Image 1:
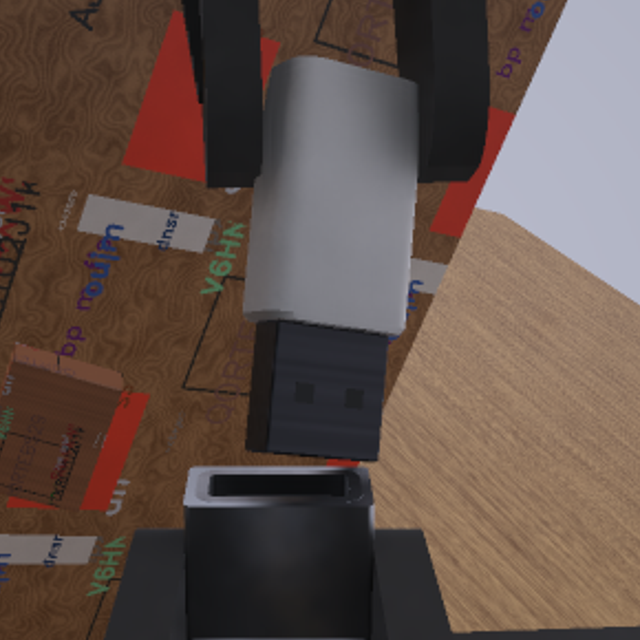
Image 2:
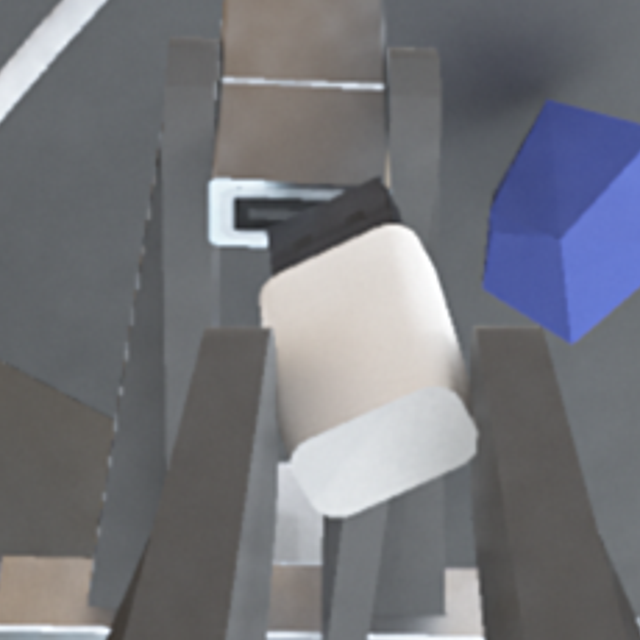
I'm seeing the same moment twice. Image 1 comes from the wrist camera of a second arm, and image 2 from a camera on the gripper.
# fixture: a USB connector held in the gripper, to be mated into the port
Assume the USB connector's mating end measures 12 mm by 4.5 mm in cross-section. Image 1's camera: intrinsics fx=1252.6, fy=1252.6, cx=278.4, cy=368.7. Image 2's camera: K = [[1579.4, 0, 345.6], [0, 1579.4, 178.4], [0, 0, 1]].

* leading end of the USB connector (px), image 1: (311, 457)
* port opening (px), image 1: (278, 485)
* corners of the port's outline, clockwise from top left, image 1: (210, 474), (347, 474), (350, 497), (207, 497)
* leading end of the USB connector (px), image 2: (332, 219)
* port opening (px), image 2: (299, 215)
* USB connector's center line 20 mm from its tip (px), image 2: (358, 336)
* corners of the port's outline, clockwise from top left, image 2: (232, 195), (367, 200), (363, 236), (231, 231)
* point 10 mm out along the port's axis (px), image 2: (297, 299)
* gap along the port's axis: 2.0 mm
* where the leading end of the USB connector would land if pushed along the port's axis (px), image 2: (332, 203)
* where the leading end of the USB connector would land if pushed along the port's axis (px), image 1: (311, 477)
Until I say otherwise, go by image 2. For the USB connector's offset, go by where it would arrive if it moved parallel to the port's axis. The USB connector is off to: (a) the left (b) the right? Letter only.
b
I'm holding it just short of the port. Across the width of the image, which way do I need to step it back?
To the left.
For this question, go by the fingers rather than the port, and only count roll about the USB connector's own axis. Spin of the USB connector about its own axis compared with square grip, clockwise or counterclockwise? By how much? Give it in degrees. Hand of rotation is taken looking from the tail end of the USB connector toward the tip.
24° counterclockwise
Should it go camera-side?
No.
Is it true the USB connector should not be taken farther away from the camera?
No
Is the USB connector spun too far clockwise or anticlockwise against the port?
anticlockwise
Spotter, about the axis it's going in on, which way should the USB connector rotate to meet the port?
Clockwise
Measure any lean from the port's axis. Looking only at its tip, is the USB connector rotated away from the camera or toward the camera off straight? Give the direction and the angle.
Away from the camera, 20°
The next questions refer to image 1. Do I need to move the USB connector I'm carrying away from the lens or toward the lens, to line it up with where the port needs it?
I need to move it toward the lens.
